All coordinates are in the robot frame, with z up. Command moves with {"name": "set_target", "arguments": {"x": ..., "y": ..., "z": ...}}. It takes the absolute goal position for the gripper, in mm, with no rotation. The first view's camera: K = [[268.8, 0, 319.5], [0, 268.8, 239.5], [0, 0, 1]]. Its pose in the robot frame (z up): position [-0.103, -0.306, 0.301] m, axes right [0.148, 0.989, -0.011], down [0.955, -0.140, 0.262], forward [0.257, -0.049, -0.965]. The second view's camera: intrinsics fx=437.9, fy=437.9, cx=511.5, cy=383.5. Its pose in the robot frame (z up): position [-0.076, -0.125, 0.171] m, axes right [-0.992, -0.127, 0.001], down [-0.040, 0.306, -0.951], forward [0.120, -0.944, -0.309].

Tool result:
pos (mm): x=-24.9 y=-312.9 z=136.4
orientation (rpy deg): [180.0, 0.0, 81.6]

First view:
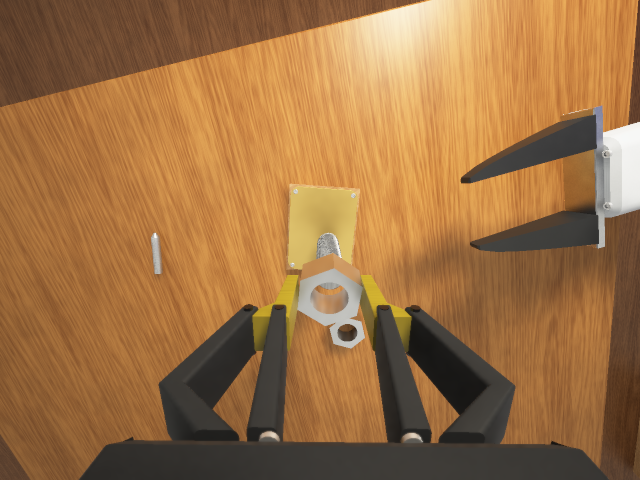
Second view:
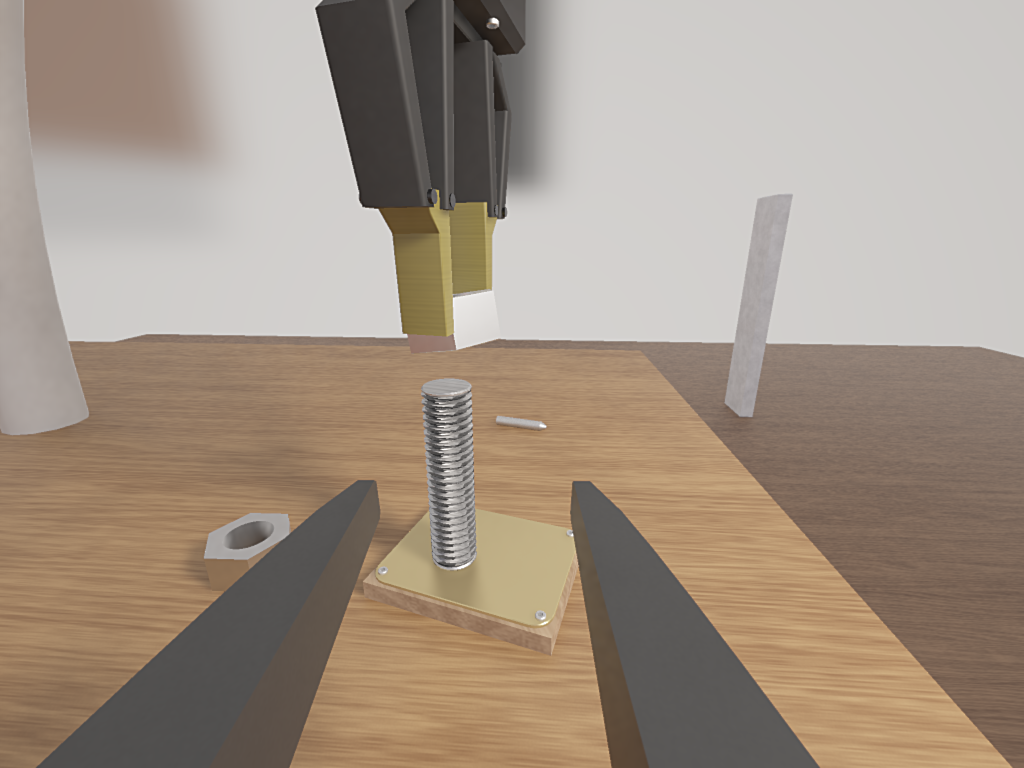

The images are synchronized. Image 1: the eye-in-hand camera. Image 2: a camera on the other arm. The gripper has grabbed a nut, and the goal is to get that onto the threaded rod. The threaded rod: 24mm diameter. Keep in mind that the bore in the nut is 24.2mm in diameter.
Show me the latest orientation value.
[180.0, 0.0, 81.6]
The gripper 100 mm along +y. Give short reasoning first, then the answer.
Now at x=-24.9 y=-312.9 z=136.4
Move by x=0.0 y=100.0 z=0.0
x: -24.9 + 0.0 = -24.9
y: -312.9 + 100.0 = -212.9
z: 136.4 + 0.0 = 136.4
Answer: {"name": "set_target", "arguments": {"x": -24.9, "y": -212.9, "z": 136.4}}
